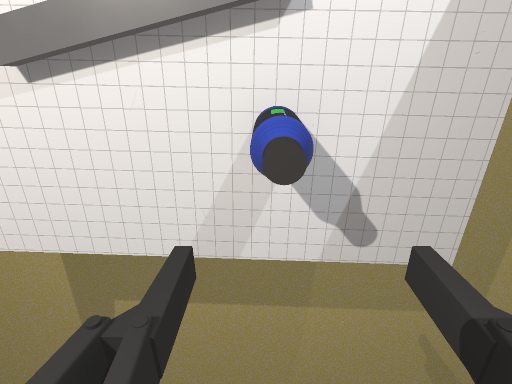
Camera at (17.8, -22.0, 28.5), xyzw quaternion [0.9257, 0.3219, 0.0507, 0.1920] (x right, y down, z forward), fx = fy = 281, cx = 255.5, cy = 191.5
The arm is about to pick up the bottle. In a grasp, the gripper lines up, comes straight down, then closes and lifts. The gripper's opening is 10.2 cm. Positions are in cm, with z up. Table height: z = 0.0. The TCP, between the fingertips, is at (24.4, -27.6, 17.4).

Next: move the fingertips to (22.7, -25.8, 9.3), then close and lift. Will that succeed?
Yes

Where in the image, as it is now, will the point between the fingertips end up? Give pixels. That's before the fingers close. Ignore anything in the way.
(286, 164)

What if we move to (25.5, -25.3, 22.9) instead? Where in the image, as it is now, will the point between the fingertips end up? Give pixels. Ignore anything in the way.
(405, 357)

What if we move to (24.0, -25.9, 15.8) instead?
(312, 218)

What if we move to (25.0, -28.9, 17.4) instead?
(290, 286)

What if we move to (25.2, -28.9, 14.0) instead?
(288, 249)

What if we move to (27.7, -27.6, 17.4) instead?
(349, 297)

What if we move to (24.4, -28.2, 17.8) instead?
(291, 277)

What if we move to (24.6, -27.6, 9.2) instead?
(290, 197)
